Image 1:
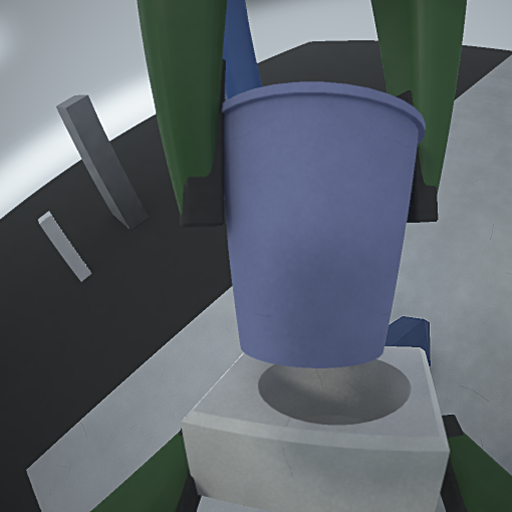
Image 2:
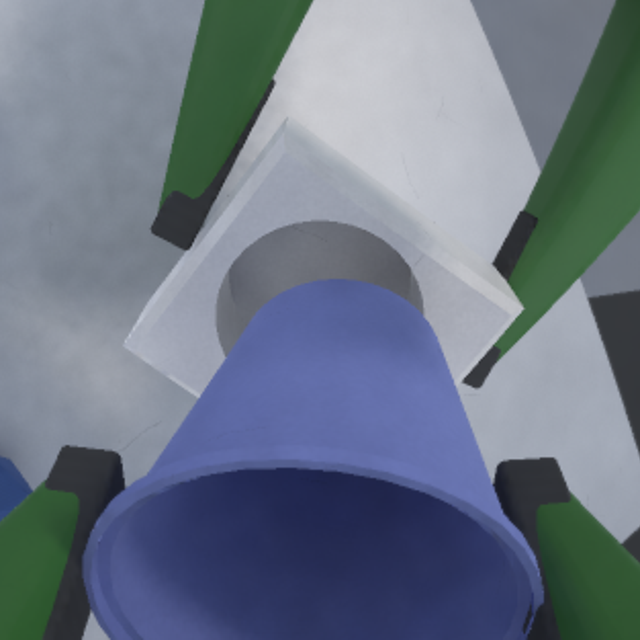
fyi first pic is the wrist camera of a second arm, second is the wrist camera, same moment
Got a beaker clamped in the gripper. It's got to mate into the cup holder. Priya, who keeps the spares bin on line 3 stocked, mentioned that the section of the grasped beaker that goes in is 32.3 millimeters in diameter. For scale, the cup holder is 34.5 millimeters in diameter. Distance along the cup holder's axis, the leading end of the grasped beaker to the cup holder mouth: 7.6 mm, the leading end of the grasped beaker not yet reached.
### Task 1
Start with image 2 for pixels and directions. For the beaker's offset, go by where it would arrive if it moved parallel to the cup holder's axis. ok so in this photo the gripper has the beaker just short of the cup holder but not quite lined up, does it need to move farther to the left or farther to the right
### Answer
farther to the left
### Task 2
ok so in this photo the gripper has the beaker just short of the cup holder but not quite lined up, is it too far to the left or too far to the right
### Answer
too far to the right
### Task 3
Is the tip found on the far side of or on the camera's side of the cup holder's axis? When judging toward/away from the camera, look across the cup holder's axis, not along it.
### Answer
far side
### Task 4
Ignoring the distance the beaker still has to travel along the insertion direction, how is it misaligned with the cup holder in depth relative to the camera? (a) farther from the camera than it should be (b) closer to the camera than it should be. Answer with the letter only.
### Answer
a
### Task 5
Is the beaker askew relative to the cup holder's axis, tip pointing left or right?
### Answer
right
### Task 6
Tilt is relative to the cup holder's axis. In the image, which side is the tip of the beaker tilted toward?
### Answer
Right
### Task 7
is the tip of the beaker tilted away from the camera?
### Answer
no
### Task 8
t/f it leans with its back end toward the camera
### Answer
false
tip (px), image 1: (312, 347)
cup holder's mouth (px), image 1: (334, 382)
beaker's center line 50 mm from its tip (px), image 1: (319, 129)
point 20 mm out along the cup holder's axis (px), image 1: (337, 298)
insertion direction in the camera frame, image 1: [-0.02, 0.99, 0.12]
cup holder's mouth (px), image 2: (319, 320)
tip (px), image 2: (340, 368)
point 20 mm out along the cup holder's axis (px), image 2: (319, 376)
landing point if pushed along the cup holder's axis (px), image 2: (338, 348)
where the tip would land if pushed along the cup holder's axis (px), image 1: (311, 376)
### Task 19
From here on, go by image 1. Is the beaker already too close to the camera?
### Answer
No
